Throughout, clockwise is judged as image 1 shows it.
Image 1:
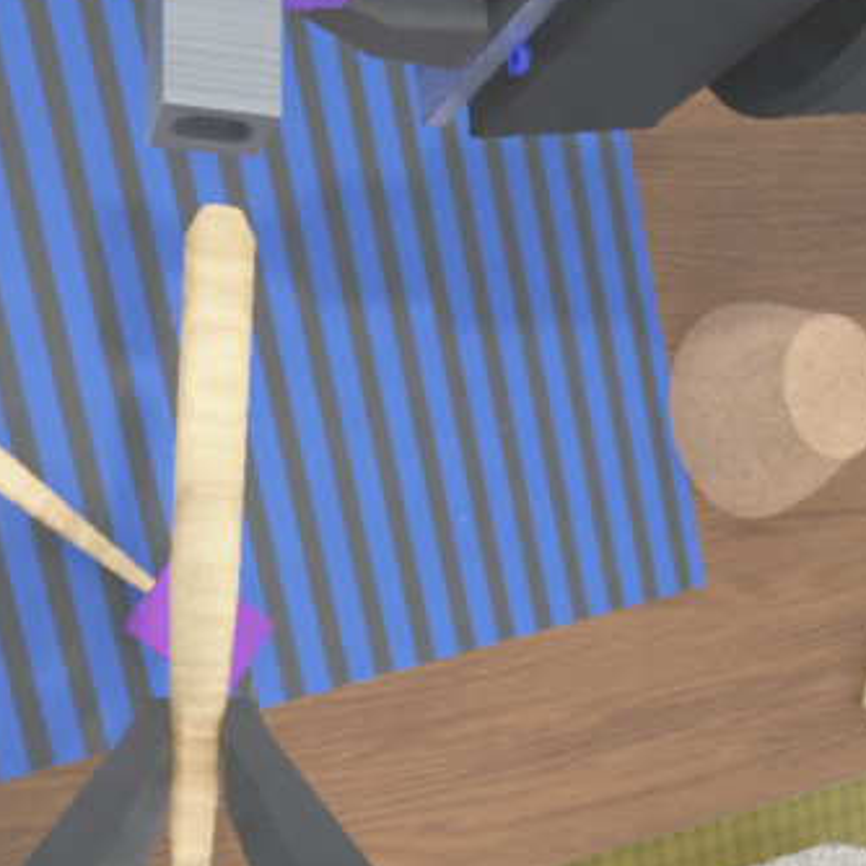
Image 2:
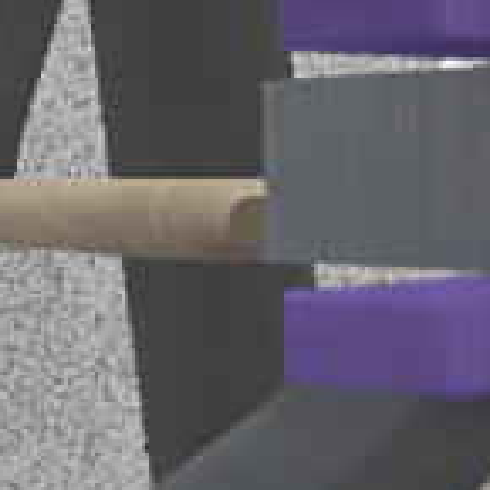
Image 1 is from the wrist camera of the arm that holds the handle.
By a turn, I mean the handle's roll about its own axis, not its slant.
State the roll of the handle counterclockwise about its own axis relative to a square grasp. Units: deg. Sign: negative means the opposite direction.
-13
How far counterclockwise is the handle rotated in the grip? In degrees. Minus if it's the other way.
-13
